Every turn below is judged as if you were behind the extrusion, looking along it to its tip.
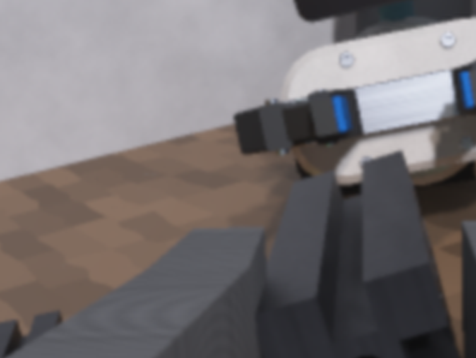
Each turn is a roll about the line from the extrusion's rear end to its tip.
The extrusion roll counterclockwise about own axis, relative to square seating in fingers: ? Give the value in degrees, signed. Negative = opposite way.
+15
